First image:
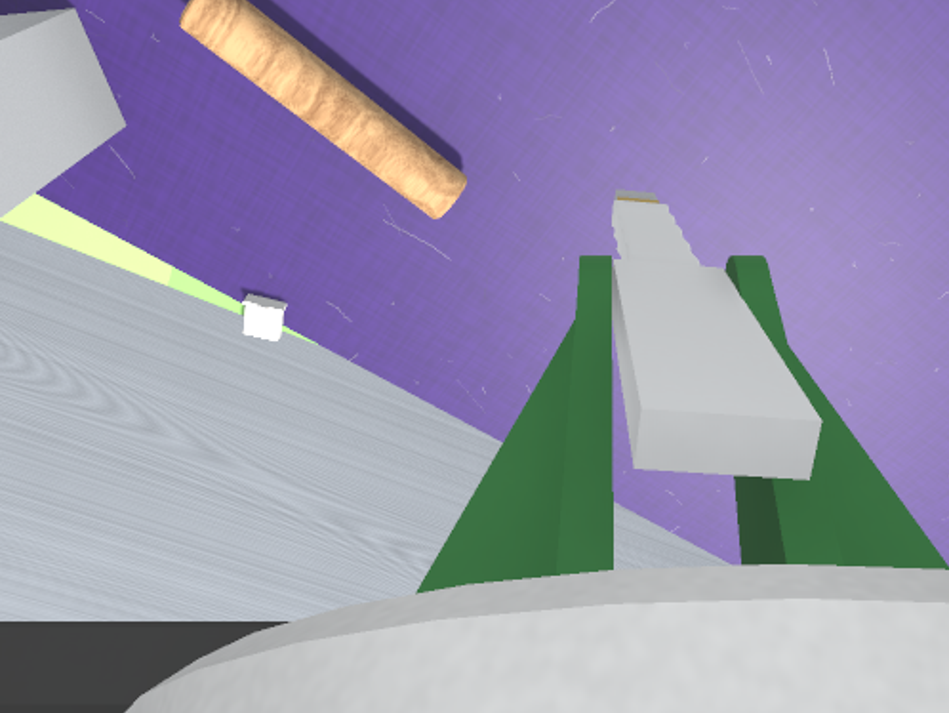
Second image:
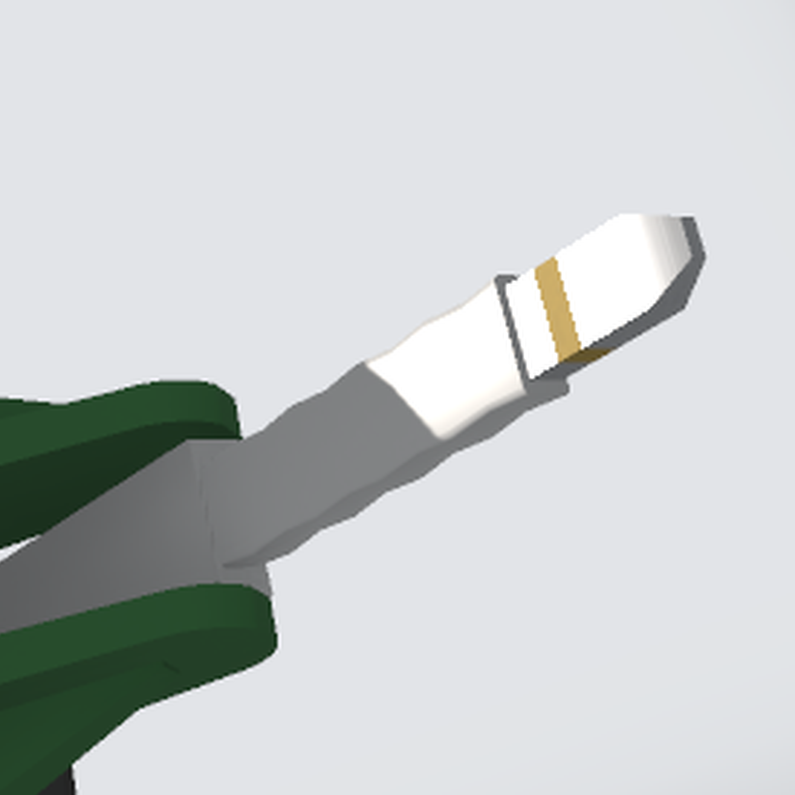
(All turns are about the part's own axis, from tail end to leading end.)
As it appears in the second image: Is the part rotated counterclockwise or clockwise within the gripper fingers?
Counterclockwise
